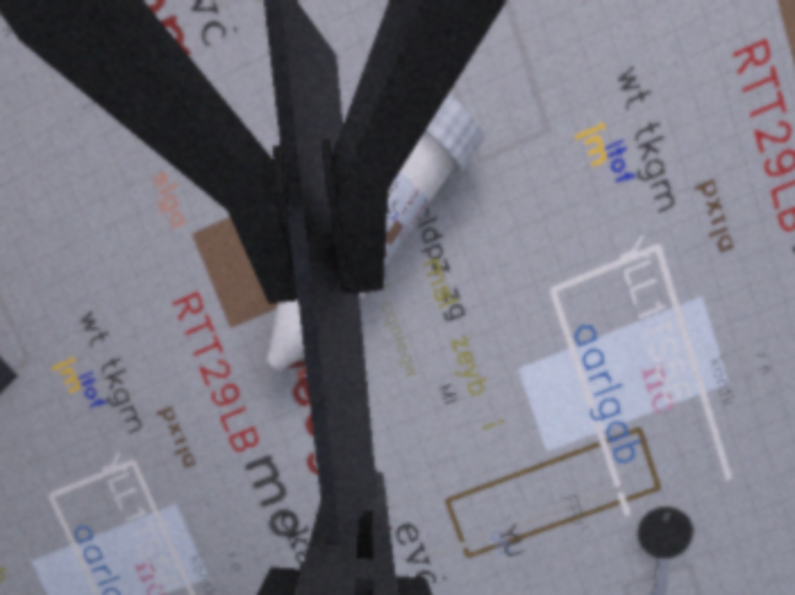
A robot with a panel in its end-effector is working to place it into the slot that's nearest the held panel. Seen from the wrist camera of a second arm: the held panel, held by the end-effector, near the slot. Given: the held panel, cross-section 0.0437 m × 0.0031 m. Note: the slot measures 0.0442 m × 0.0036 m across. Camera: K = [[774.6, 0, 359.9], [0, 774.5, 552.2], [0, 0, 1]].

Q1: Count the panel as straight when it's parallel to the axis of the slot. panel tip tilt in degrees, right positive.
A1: 10
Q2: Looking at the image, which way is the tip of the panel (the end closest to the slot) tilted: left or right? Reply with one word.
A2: right
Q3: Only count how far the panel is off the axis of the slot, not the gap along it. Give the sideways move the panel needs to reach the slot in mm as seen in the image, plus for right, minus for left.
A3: +3 mm
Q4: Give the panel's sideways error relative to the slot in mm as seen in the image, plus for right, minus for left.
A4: -3 mm
